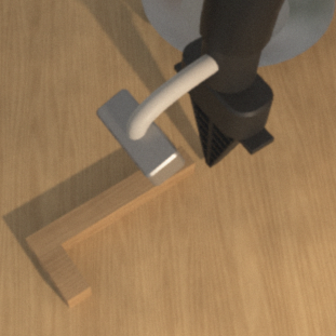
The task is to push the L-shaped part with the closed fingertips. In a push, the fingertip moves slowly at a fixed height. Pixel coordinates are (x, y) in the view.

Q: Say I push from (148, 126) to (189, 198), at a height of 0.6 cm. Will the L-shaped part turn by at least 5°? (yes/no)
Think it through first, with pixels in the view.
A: In the view, it goes mostly down.
The center of mass is at (103, 219).
The push's line passes right of the center of mass.
Pushing down, right of the center of mass, turns it clockwise.
Answer: yes
